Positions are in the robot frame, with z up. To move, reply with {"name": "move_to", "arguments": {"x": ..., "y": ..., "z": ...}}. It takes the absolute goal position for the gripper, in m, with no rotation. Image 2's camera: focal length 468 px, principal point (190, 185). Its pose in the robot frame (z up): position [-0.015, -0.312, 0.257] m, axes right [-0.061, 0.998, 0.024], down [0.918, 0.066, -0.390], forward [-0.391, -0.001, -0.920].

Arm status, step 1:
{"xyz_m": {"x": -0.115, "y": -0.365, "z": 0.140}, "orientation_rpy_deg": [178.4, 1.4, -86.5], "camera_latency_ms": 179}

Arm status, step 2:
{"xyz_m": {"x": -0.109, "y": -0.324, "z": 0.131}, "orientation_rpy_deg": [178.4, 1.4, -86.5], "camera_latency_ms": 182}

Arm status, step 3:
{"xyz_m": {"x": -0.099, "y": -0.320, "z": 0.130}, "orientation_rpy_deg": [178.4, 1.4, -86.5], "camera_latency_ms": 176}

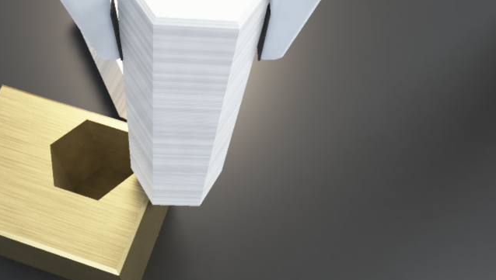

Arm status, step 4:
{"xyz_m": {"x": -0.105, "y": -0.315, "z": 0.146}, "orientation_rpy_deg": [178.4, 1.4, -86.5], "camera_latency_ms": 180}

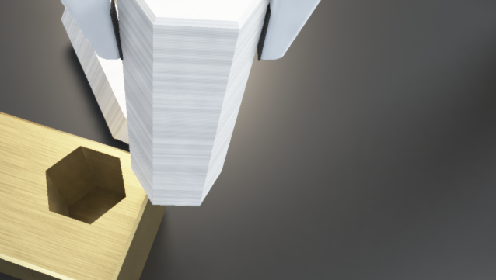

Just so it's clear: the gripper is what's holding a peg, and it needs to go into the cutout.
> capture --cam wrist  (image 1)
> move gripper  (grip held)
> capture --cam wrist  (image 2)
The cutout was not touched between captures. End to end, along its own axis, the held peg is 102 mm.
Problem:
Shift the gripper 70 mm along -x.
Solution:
{"name": "move_to", "arguments": {"x": -0.175, "y": -0.315, "z": 0.146}}
